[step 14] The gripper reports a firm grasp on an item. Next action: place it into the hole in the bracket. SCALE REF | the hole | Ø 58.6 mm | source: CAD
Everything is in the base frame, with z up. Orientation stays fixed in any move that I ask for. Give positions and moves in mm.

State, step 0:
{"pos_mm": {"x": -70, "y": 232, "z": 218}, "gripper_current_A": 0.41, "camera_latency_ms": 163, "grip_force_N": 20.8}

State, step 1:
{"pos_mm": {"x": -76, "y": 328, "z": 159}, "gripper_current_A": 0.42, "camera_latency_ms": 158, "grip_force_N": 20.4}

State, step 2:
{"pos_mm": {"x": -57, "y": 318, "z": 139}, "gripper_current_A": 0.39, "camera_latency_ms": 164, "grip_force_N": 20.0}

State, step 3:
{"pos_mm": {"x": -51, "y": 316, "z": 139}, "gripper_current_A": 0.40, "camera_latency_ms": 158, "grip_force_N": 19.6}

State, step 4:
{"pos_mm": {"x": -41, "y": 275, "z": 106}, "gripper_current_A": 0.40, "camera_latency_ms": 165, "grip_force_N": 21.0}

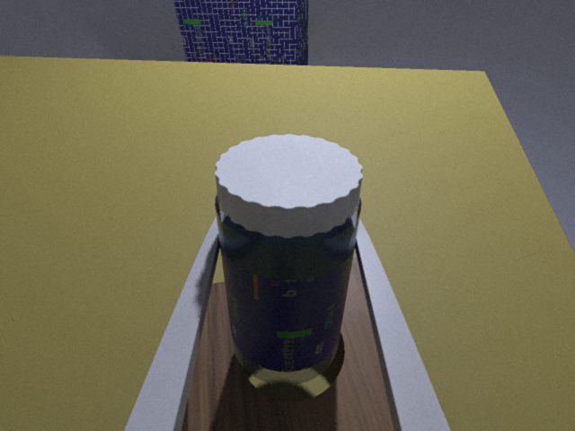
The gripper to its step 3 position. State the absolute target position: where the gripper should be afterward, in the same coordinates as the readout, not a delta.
{"x": -51, "y": 316, "z": 139}
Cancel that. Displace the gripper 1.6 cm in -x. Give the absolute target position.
{"x": -57, "y": 275, "z": 106}
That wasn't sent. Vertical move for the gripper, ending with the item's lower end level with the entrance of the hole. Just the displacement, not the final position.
{"x": 0, "y": 0, "z": -11}
